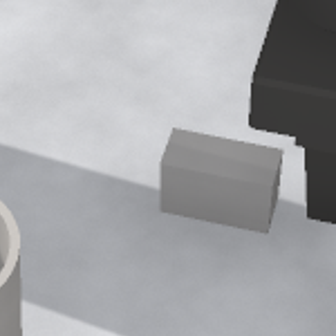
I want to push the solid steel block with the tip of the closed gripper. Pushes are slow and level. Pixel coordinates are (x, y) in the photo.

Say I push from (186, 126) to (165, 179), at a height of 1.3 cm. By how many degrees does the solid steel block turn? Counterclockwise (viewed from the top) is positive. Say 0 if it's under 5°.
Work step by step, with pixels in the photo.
In the photo, it goes mostly down.
The center of mass is at (220, 181). Projected to the push's height, it's at (220, 186).
The push's line passes left of the center of mass.
Pushing down, left of the center of mass, turns it counterclockwise.
Answer: 37
